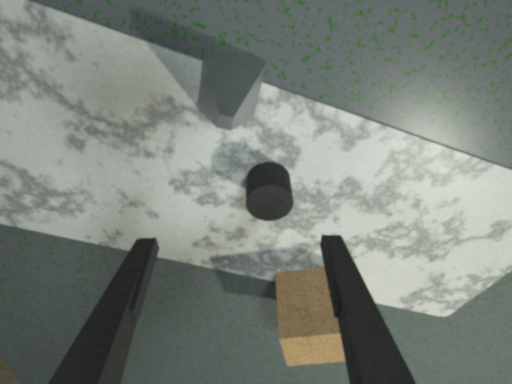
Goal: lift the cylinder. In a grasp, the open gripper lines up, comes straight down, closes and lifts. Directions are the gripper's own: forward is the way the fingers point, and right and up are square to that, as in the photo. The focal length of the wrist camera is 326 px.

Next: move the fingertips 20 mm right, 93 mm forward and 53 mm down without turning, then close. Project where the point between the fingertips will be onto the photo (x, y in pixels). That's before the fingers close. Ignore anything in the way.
[271, 196]

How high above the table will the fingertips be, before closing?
19 mm

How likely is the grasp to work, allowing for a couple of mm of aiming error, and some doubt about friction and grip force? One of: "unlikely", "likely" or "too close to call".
likely
